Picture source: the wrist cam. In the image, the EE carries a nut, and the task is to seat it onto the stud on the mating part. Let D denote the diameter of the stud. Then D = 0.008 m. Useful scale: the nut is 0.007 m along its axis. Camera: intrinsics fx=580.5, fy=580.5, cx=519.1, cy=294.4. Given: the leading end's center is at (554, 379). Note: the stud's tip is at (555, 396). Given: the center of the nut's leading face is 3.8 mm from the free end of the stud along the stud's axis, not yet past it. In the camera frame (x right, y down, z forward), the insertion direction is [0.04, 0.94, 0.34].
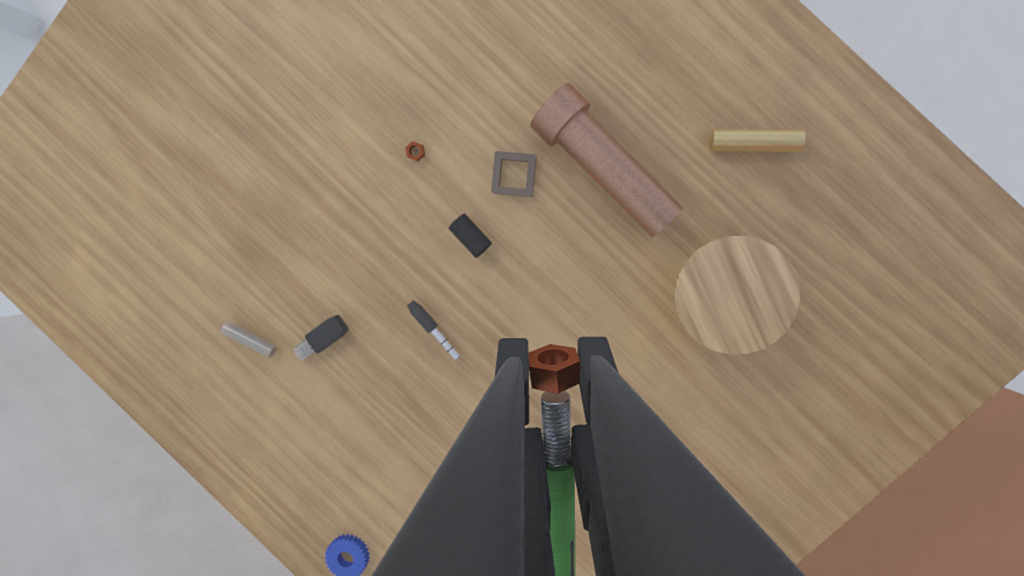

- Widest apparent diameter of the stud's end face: 29 px
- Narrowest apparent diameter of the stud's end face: 15 px
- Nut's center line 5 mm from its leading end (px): (553, 362)
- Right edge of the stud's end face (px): (570, 395)
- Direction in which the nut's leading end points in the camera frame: [0.09, 0.92, 0.38]
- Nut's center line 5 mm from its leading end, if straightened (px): (554, 362)
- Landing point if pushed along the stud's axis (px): (555, 392)
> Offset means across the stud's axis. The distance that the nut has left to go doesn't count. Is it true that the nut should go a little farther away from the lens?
No
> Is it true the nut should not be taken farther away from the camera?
Yes
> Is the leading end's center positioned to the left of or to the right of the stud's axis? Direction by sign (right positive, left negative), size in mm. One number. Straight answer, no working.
-0.1
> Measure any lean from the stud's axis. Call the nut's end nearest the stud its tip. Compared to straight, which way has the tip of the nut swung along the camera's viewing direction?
Away from the camera
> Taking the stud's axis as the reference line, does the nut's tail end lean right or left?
Left
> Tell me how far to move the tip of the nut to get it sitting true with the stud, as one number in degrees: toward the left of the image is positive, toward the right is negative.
3°
